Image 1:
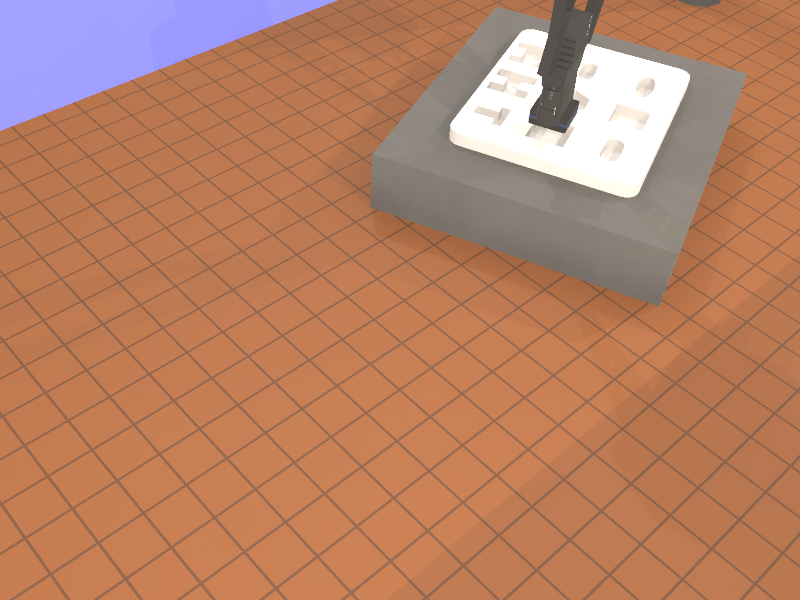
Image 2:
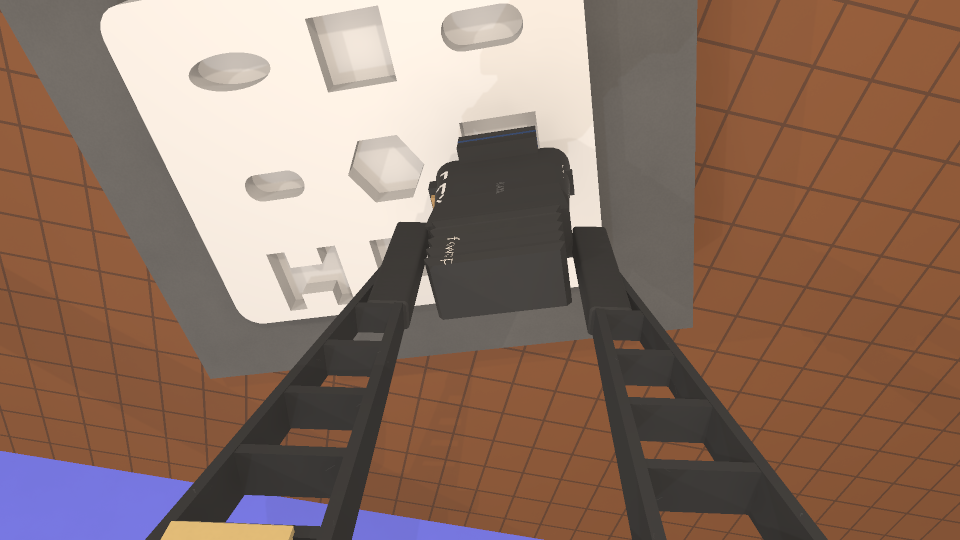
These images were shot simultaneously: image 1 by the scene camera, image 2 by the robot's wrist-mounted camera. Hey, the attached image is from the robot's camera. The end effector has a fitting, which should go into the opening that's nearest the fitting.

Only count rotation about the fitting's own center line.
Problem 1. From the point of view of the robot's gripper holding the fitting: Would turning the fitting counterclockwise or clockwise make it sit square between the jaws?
Clockwise
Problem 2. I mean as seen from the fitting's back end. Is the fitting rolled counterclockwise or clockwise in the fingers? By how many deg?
Counterclockwise, 10°
